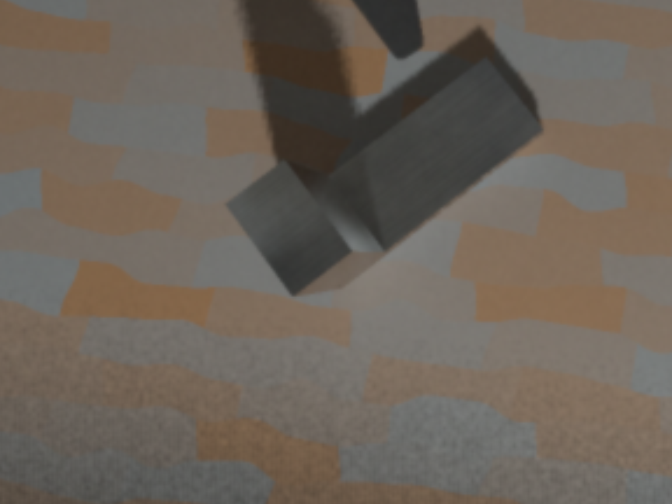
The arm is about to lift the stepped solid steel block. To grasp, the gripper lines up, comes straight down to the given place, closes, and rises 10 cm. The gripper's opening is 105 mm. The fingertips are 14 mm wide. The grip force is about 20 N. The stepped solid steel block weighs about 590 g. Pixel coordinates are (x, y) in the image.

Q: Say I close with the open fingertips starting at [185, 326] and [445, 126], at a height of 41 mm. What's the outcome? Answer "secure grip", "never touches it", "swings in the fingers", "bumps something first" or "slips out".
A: secure grip
